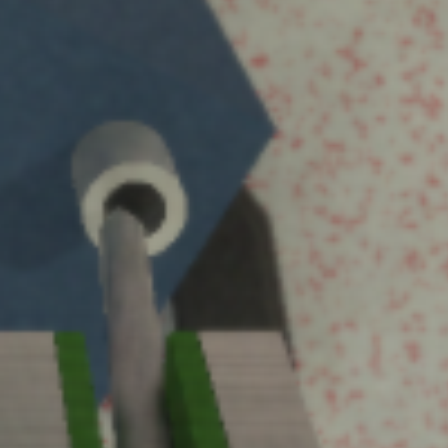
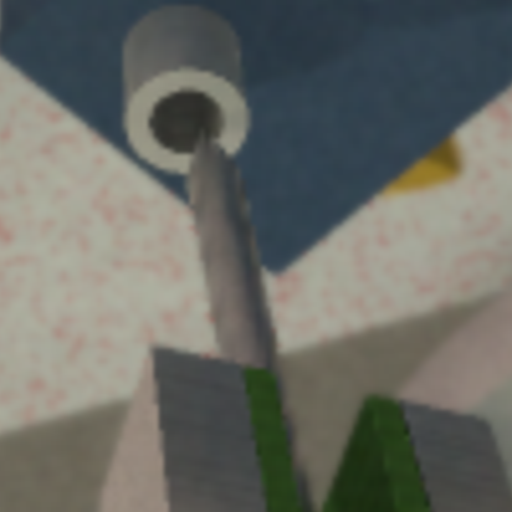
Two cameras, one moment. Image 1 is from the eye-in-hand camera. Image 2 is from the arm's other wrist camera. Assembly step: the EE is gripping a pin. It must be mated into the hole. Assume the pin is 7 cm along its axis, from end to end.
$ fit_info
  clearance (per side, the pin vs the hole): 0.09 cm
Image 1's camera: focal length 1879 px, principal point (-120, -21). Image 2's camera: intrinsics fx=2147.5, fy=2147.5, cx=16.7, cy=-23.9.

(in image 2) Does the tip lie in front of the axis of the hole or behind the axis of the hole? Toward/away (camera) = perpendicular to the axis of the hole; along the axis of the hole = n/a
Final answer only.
Behind
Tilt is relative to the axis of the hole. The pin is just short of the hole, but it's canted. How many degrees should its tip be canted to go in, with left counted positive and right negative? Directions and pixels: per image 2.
-4°
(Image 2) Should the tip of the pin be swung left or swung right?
It should be swung right.
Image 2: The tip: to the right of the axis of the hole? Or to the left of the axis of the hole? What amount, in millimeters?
Right, 1.2 mm
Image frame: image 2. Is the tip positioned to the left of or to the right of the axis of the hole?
Right
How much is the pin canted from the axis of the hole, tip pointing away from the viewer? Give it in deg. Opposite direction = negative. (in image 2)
-4
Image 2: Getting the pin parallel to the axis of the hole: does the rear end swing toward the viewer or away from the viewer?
Toward
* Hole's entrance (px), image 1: (134, 210)
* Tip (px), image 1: (119, 209)
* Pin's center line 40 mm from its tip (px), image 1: (142, 427)
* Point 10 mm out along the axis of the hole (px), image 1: (149, 259)
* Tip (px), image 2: (203, 130)
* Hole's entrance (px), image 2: (186, 122)
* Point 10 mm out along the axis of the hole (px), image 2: (193, 195)
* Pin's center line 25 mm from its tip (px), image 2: (248, 348)
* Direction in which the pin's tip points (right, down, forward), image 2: [-0.05, -0.52, 0.85]
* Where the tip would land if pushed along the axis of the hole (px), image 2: (203, 128)
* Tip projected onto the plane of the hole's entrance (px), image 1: (118, 208)
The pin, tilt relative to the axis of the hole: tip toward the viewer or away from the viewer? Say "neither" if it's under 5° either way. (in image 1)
neither
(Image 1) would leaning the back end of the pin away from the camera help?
yes
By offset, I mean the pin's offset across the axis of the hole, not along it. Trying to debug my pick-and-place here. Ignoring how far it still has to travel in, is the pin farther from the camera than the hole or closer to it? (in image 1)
Closer
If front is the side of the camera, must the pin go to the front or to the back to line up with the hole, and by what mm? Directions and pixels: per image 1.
To the back, 0.7 mm.
